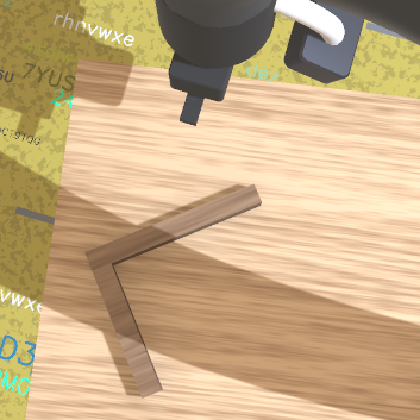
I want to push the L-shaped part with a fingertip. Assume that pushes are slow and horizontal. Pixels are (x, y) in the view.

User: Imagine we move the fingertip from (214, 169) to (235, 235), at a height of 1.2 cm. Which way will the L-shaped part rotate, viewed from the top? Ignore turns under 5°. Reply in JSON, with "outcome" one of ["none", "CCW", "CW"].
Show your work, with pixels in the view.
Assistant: In the view, it goes mostly down.
The center of mass is at (154, 271).
The push's line passes right of the center of mass.
Pushing down, right of the center of mass, turns it clockwise.
Answer: {"outcome": "CW"}
